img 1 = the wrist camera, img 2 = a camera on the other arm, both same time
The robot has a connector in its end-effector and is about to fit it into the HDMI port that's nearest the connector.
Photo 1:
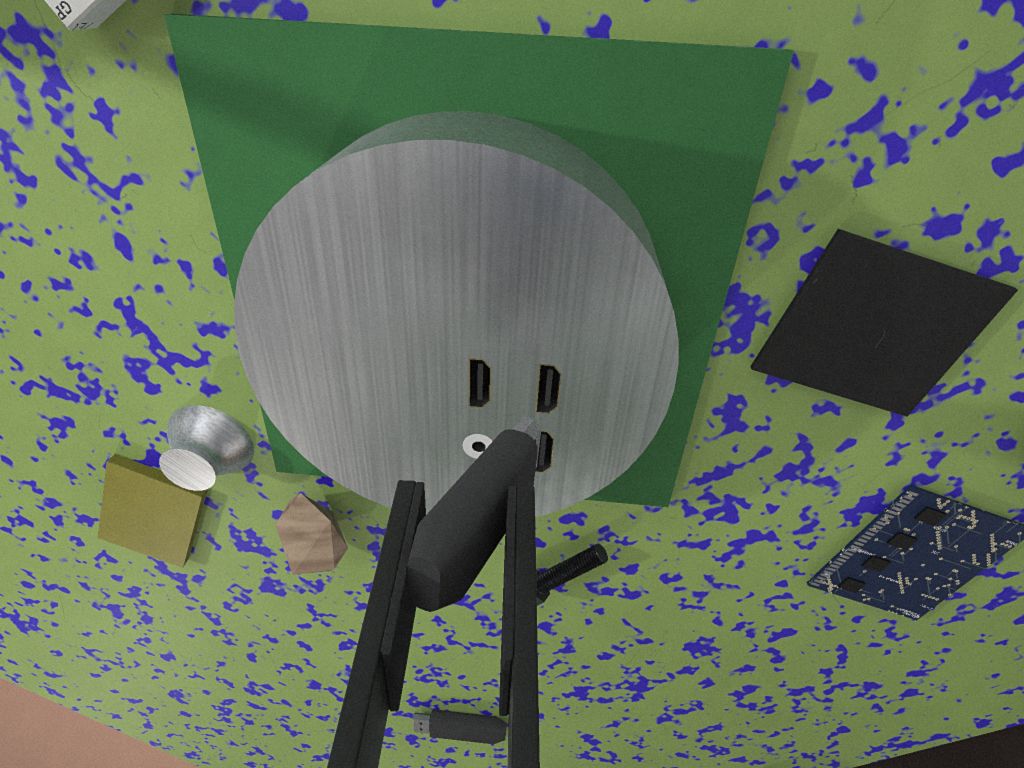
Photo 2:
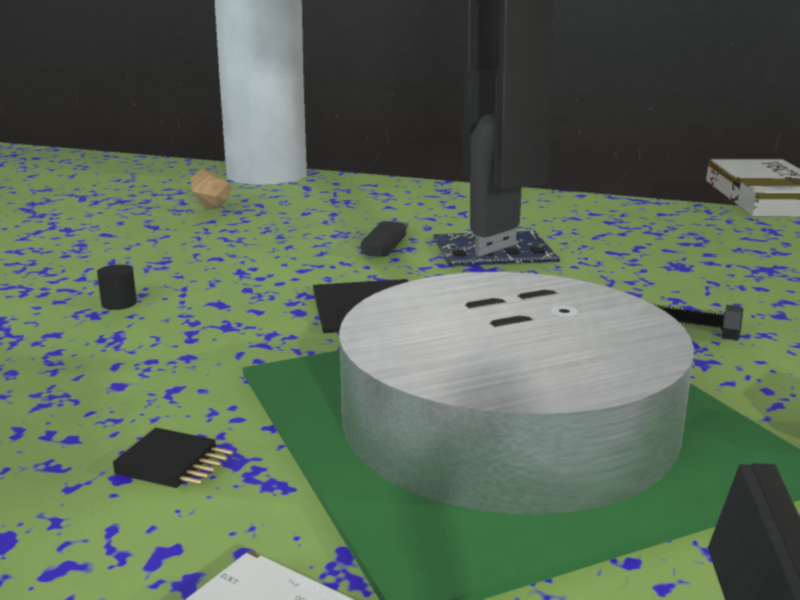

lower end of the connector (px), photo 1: [530, 445]
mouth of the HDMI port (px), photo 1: [548, 389]
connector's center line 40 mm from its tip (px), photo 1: [450, 549]
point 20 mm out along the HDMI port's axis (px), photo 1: [545, 439]
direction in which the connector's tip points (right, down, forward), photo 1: [0.37, -0.35, 0.86]
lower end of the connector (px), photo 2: [494, 247]
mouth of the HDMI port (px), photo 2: [484, 302]
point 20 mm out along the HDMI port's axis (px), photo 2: [486, 248]
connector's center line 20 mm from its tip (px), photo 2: [495, 198]
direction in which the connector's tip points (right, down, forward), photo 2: [0.05, 0.75, 0.66]
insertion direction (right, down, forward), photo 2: [0.00, 0.93, 0.36]
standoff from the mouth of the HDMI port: 21.2 mm
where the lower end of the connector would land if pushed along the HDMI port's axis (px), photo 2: [491, 305]
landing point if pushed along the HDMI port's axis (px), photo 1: [534, 391]

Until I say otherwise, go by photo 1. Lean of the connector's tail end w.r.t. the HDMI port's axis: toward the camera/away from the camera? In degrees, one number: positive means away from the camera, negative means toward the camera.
-11

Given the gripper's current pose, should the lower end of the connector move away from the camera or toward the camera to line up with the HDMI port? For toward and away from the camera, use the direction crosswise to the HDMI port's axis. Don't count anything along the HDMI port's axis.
toward

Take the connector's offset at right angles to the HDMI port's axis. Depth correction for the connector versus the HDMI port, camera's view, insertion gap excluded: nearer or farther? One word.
nearer

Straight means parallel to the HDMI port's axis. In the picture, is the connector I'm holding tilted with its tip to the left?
No

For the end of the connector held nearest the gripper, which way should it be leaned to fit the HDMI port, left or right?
right

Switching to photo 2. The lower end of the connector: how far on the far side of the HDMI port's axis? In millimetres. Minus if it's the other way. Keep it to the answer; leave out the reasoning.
-2.5

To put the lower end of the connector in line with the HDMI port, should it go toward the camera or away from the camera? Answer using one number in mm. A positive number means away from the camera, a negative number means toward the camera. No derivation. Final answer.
+2.5

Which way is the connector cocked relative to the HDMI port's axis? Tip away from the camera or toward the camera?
away

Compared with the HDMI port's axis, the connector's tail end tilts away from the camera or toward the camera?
toward
